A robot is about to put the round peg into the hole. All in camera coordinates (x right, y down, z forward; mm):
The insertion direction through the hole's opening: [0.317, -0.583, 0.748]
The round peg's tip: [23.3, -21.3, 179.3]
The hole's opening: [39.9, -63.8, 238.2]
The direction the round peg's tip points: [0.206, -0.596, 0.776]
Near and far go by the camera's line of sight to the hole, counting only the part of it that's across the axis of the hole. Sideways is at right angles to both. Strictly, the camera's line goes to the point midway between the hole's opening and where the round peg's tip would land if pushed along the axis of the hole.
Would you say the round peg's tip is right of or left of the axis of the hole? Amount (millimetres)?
Right, 6.1 mm
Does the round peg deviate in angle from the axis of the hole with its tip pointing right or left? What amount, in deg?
Left, 6°
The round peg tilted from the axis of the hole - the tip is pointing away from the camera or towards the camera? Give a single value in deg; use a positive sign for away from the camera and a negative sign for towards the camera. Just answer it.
2
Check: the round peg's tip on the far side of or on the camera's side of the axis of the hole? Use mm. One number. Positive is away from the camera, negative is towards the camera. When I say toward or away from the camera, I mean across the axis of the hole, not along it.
-4.7
